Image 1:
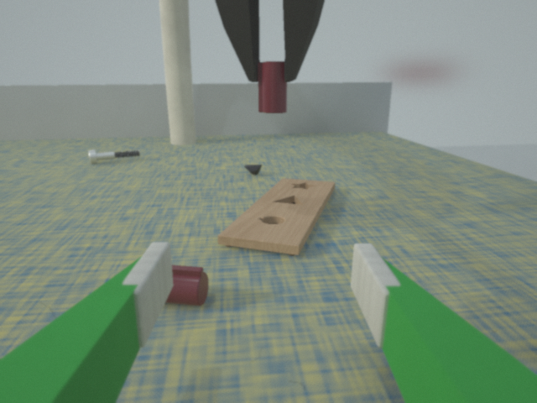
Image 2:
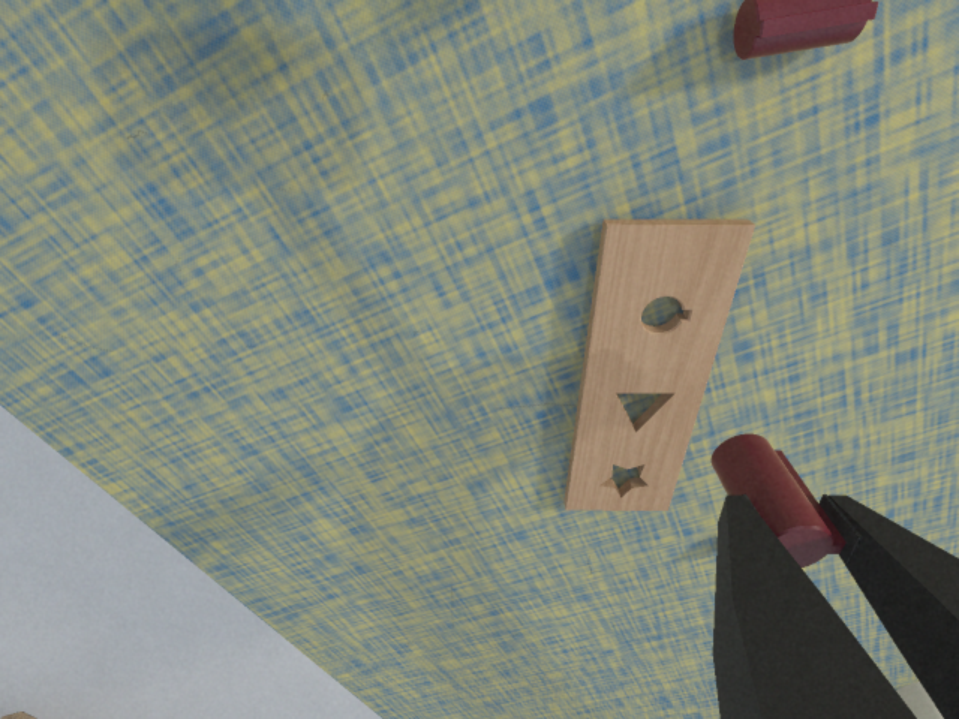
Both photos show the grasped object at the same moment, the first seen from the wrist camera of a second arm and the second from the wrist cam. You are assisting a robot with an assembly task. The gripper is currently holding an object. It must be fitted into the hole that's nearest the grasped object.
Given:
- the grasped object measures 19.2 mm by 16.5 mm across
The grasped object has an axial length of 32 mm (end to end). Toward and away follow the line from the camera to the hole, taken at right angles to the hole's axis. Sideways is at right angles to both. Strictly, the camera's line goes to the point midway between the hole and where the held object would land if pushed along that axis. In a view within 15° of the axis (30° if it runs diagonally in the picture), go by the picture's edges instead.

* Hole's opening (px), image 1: (273, 219)
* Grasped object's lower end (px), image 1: (274, 112)
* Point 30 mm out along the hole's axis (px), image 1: (273, 180)
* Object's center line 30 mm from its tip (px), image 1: (274, 65)
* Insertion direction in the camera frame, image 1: [0.01, 0.95, 0.31]
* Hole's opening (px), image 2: (662, 315)
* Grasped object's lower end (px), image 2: (739, 453)
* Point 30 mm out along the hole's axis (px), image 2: (687, 355)
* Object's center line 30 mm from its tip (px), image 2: (793, 542)
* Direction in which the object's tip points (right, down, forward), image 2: [0.00, -0.55, 0.83]
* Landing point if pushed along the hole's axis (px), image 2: (660, 324)
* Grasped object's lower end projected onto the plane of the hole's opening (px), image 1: (274, 218)

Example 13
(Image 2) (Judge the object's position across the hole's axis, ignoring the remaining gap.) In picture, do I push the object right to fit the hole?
Yes

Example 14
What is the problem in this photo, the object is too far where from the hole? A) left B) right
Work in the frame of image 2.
A

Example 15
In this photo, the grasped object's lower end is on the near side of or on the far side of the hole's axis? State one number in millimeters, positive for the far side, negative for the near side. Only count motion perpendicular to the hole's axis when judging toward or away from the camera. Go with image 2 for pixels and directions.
2.9

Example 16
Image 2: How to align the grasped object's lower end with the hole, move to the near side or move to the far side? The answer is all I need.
Near side

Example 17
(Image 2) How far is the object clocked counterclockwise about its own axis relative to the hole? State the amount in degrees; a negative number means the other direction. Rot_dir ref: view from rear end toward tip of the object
0.3
